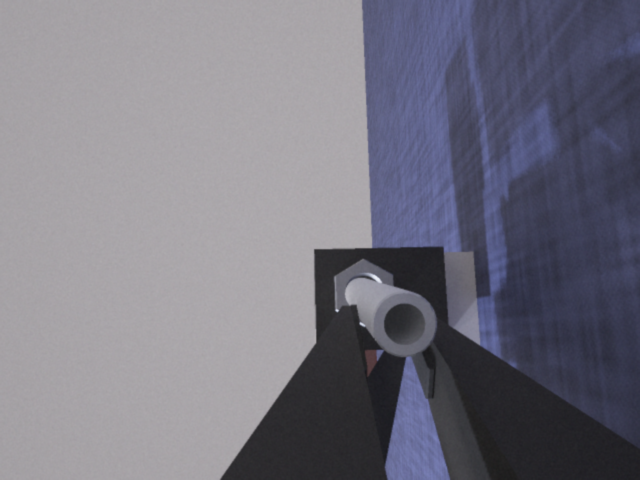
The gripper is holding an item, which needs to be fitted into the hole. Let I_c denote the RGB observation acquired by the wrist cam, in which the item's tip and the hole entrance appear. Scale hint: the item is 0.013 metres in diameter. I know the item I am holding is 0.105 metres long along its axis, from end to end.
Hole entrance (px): (364, 292)
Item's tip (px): (361, 293)
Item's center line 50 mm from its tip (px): (374, 303)
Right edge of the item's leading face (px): (377, 293)
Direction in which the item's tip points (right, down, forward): [0.00, 0.05, 1.00]
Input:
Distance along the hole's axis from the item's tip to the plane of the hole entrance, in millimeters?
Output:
Can't tell exactly from nearly end-on: roughly 4 to 28 mm. A side view would help.
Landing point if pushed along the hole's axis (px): (357, 296)
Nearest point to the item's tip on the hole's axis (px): (368, 289)
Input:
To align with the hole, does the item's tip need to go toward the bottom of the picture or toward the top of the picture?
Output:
Up
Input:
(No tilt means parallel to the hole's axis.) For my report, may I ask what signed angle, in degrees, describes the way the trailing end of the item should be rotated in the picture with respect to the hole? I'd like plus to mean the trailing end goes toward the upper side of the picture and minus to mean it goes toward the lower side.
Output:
+7°
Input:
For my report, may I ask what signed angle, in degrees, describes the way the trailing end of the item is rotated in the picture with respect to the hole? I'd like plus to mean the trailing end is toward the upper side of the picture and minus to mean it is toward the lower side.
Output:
-7°
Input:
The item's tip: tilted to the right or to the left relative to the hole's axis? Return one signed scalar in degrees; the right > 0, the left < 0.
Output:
0
